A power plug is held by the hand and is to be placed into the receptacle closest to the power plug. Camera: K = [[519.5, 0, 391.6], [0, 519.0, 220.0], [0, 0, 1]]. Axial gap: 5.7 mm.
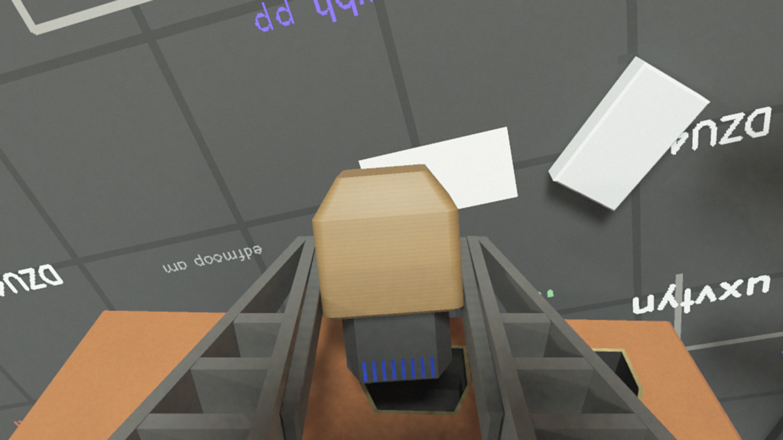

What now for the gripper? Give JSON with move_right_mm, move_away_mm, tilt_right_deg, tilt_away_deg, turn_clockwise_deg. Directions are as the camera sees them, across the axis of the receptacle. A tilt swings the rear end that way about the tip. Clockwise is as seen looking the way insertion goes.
{"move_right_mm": 2.9, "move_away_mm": 1.4, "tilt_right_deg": 6, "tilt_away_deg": -20, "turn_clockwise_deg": 2}
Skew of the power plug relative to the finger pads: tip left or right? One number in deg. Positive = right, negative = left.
5
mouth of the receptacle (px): [415, 377]
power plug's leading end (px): [399, 361]
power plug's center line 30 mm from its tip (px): [385, 196]
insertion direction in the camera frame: [0.00, 0.85, 0.53]
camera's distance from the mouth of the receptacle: 10.2 cm
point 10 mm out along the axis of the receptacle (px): [416, 338]
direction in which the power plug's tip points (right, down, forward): [0.08, 0.98, 0.20]
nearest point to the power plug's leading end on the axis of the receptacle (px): [416, 355]
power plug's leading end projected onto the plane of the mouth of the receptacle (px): [399, 382]
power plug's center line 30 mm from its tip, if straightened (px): [401, 219]
